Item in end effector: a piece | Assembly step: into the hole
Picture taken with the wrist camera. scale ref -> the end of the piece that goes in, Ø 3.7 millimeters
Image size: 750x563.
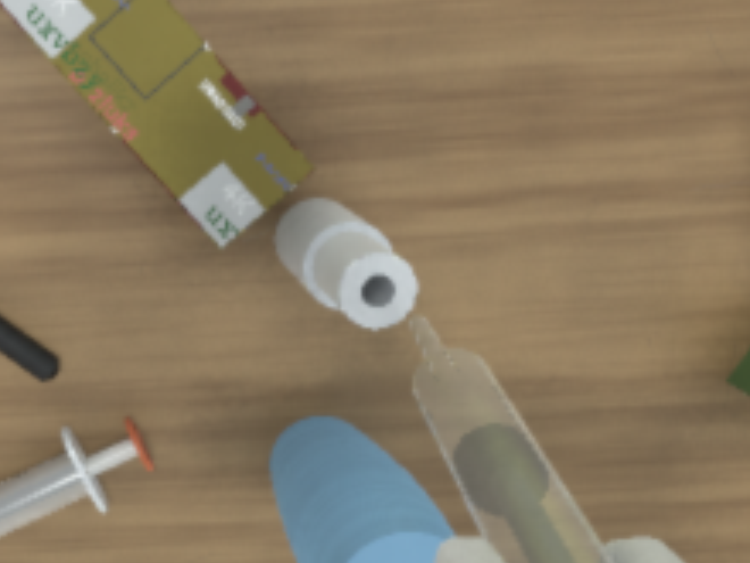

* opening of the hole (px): (378, 291)
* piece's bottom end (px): (418, 323)
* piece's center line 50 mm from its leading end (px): (505, 479)
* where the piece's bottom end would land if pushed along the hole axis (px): (357, 271)
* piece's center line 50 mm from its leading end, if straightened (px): (554, 438)
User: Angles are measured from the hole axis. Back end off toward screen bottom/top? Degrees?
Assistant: Toward screen bottom, 7°
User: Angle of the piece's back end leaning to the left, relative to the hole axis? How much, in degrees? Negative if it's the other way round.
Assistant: +6
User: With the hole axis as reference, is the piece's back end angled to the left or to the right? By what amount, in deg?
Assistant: left, 6 degrees
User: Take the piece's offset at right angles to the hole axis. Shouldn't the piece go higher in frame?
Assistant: No
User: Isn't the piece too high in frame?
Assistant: Yes
